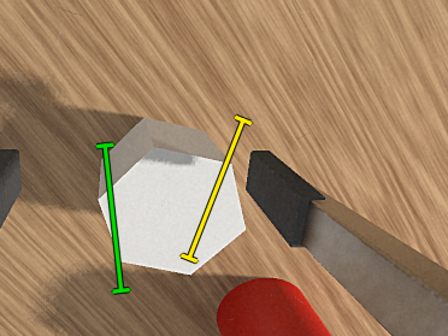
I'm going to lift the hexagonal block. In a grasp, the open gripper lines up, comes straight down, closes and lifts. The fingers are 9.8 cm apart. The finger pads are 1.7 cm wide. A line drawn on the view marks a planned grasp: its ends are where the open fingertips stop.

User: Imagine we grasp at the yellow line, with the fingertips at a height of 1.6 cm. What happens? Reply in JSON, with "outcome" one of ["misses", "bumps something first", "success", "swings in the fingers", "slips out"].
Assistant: {"outcome": "slips out"}
